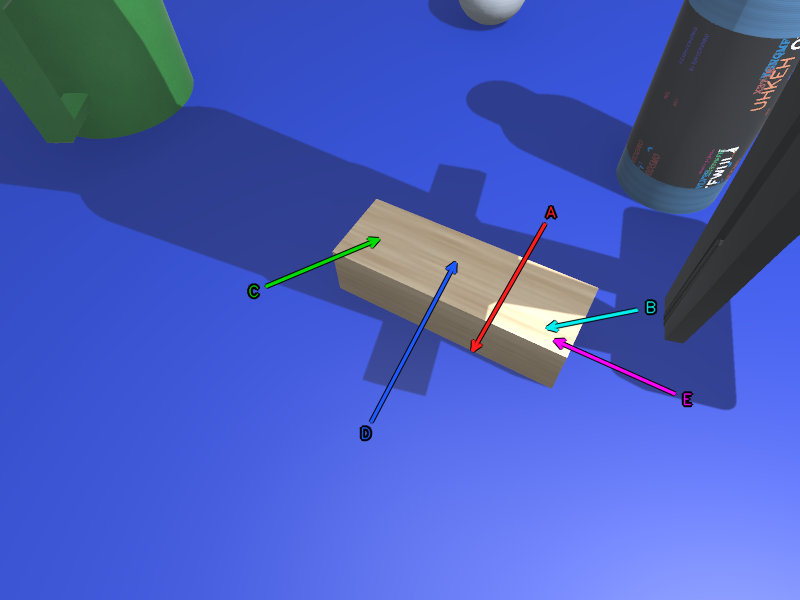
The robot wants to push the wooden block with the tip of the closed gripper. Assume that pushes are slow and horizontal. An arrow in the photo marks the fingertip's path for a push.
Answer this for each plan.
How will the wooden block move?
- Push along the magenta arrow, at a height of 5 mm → It slides along with almost no turn.
